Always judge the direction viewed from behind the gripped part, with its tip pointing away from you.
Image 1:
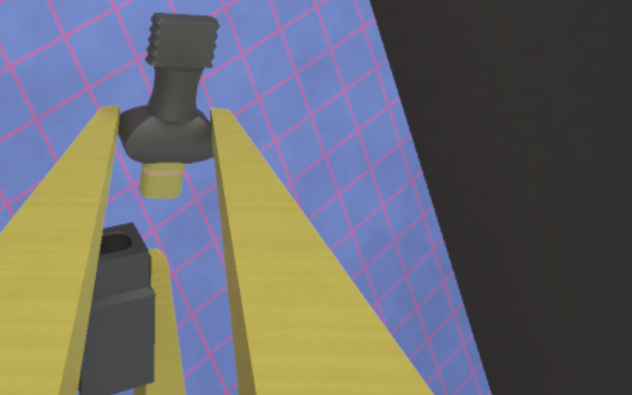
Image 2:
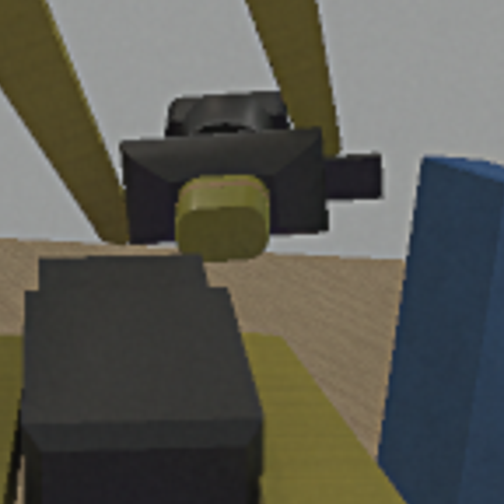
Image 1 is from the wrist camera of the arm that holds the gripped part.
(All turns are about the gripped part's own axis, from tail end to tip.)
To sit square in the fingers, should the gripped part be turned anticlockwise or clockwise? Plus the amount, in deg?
clockwise, 16°
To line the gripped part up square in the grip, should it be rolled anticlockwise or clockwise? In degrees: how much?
clockwise, 16°
